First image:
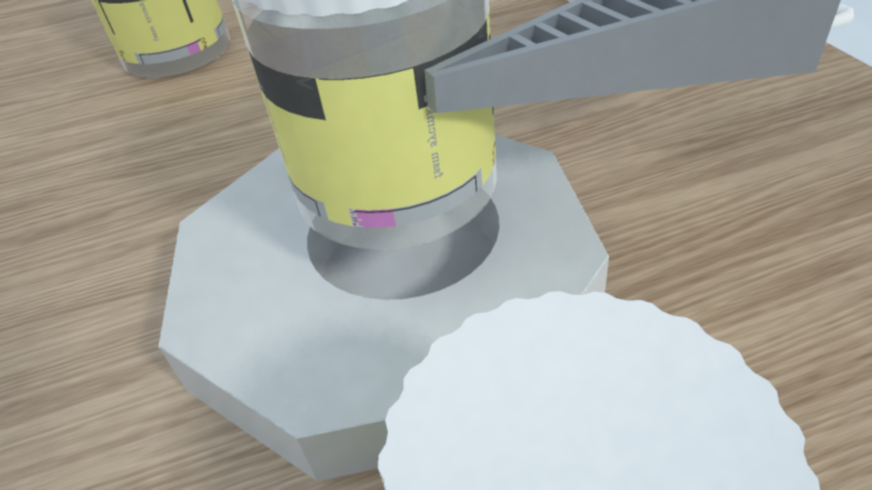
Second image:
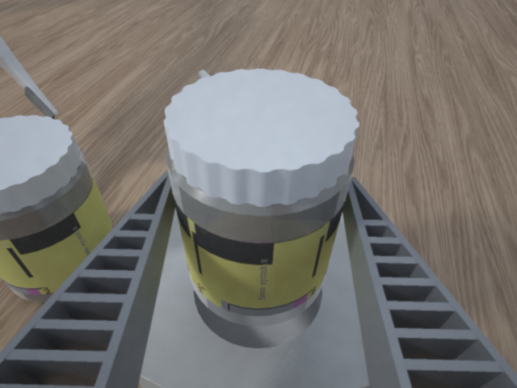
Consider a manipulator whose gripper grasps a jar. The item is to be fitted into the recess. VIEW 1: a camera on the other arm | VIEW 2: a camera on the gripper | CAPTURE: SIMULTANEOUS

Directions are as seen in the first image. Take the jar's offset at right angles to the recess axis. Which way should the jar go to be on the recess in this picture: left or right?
left
